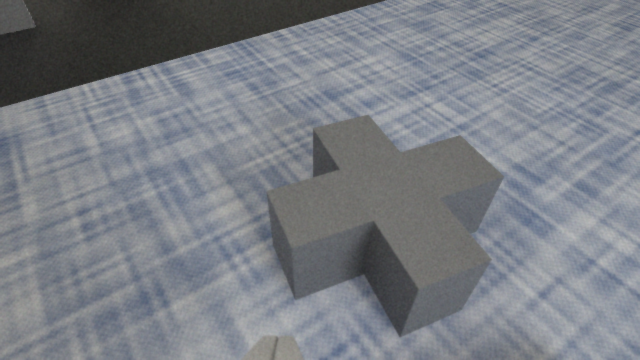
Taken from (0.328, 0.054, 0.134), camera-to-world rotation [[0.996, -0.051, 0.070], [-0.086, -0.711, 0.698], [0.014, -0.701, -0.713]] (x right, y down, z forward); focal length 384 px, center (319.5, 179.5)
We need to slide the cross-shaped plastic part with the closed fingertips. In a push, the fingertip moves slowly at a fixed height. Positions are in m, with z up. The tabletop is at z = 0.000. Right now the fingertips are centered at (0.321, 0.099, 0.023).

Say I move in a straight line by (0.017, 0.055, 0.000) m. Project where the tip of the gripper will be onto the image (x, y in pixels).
(319, 196)

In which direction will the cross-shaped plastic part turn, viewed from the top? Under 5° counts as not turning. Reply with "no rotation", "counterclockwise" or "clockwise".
clockwise
